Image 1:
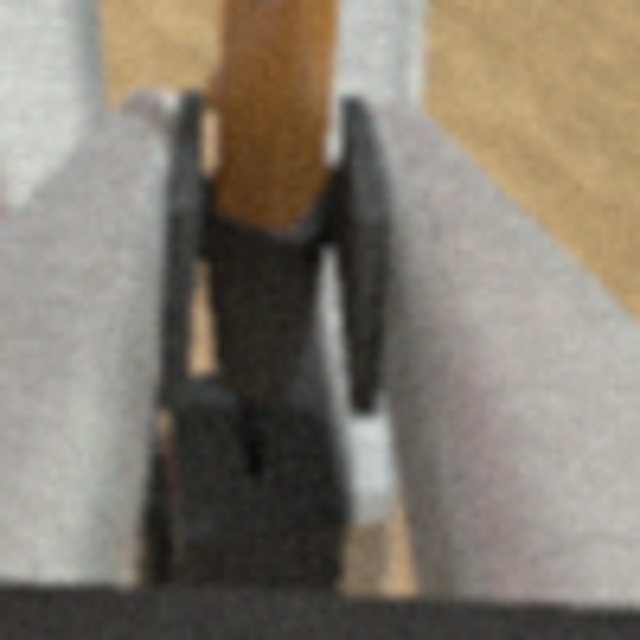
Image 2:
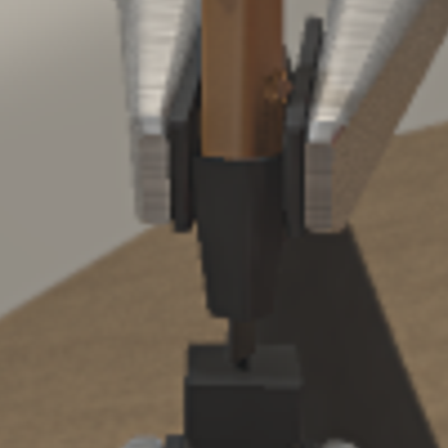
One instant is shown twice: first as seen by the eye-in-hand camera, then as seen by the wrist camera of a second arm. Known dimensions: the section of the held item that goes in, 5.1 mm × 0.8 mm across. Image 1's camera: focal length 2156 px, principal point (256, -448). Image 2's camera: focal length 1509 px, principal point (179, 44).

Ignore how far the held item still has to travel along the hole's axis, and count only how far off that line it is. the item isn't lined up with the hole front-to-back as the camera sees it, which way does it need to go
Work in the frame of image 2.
back, away from the camera
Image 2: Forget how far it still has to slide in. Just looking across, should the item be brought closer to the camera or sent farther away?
farther away
